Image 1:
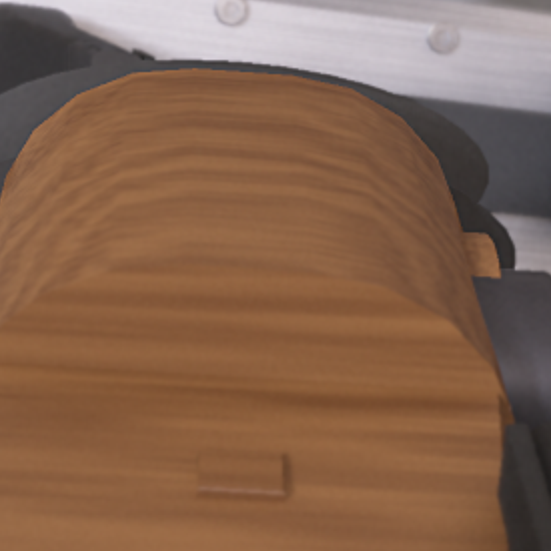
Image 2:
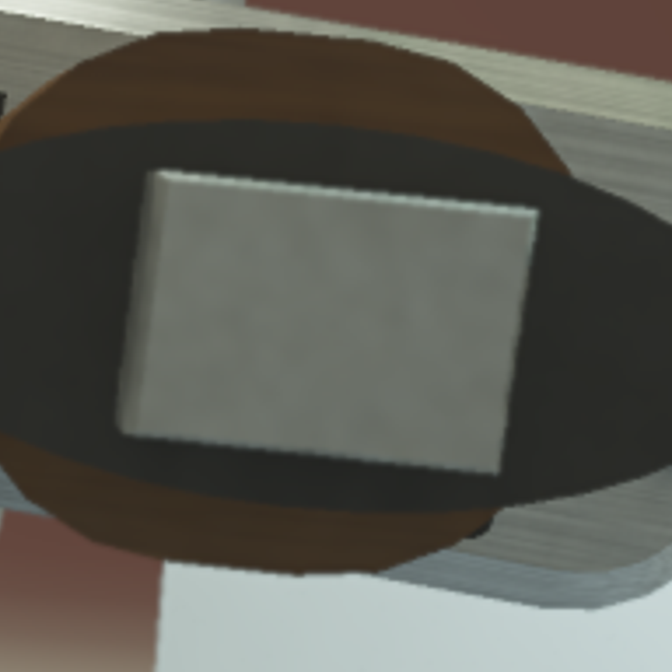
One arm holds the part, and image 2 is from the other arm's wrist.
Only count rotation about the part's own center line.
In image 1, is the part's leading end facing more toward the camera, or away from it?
Away
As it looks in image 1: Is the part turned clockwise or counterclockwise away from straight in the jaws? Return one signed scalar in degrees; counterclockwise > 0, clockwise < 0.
-4
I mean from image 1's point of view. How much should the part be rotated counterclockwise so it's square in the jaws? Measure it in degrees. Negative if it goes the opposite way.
4
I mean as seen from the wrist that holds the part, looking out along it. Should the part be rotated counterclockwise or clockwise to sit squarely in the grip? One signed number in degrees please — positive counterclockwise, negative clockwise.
4
